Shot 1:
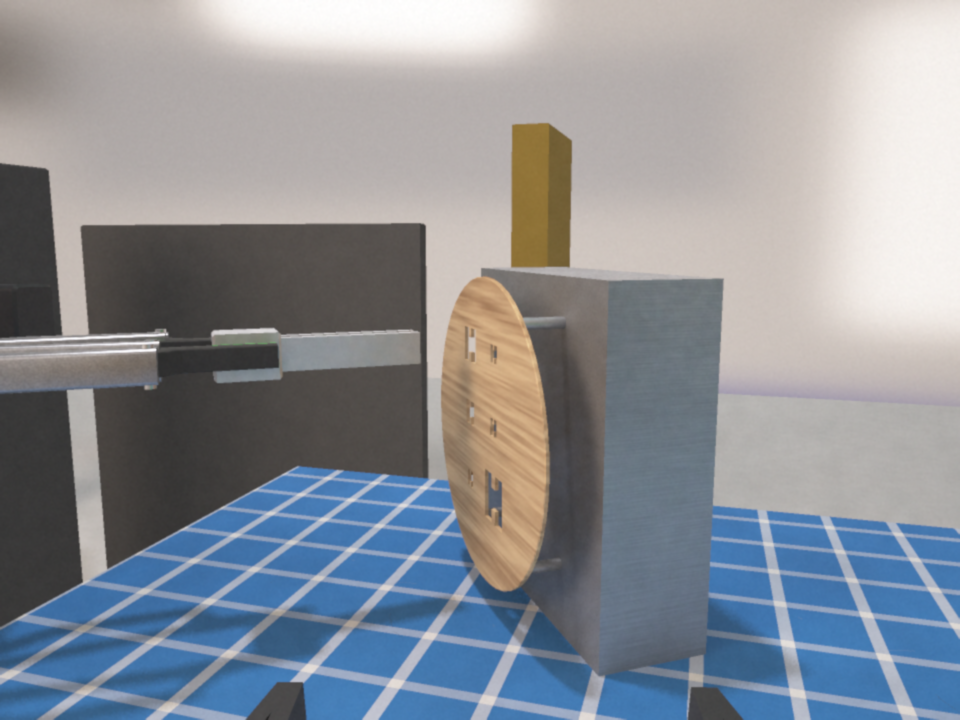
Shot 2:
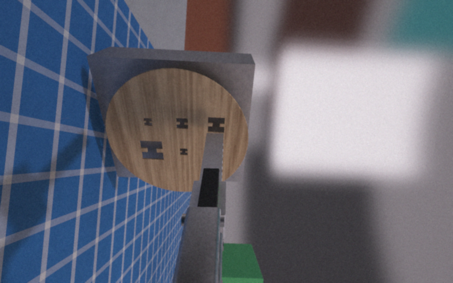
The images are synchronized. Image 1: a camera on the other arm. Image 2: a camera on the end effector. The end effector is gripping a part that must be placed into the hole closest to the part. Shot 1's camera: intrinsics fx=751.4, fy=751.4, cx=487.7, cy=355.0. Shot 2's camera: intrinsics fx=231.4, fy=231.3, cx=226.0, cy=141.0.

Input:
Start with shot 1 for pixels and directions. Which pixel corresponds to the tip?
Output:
(415, 346)
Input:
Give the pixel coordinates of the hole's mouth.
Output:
(470, 344)
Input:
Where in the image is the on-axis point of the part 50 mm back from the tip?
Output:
(302, 351)
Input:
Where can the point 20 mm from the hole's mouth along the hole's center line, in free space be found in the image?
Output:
(428, 346)
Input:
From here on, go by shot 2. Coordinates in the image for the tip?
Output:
(215, 140)
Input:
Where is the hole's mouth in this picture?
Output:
(216, 125)
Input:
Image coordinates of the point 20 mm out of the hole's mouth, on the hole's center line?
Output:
(214, 135)
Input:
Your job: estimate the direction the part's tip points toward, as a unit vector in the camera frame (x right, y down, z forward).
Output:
[0.01, -0.55, 0.84]
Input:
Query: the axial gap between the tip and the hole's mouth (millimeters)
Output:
26 mm
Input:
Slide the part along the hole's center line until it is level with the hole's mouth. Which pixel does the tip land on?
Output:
(216, 125)
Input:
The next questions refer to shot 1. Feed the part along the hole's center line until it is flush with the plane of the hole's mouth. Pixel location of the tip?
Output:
(470, 343)
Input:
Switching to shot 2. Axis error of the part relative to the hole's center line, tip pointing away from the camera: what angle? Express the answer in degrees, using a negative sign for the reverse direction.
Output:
-2
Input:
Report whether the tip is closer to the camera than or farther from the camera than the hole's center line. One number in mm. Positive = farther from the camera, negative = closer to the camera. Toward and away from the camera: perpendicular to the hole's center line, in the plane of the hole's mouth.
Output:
+1
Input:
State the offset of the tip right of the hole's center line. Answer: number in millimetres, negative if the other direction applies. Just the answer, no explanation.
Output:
+1
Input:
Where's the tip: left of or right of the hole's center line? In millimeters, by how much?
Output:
right, 1 mm
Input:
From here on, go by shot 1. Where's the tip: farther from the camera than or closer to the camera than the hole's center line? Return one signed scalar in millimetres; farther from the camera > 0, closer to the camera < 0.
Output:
-1
